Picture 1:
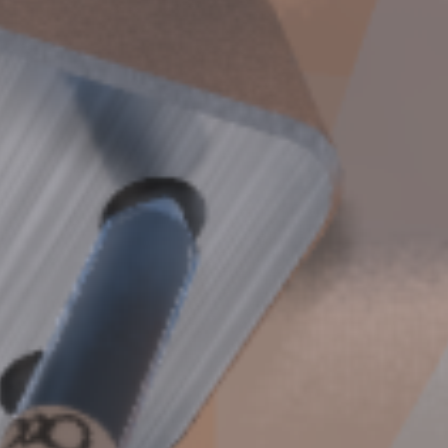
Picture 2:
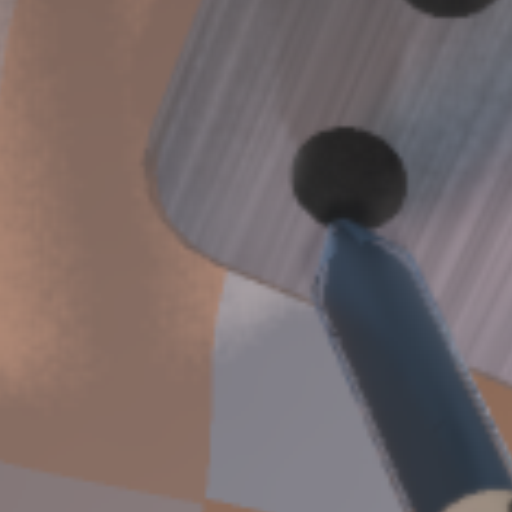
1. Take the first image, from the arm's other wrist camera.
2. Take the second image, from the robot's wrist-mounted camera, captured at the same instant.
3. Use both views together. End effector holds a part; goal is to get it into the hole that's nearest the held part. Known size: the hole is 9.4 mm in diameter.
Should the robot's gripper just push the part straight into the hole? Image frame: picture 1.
Not yet. Tilt the part's tail end 20° right and 16° away from the camera, pivoting on its tip. Shift the part 1.4 mm left and 2.9 mm away from the camera. Then guide it straight in.
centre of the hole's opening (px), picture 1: (153, 219)
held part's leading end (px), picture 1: (166, 207)
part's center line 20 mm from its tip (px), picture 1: (113, 330)
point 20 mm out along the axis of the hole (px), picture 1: (203, 375)
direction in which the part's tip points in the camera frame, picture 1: [0.32, -0.45, 0.84]
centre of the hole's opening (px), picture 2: (349, 180)
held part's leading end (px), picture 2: (340, 229)
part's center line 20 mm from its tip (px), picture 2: (411, 384)
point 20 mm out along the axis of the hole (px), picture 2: (304, 307)
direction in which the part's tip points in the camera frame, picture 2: [-0.31, -0.58, 0.75]
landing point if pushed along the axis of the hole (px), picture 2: (345, 215)
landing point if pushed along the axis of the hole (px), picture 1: (160, 190)
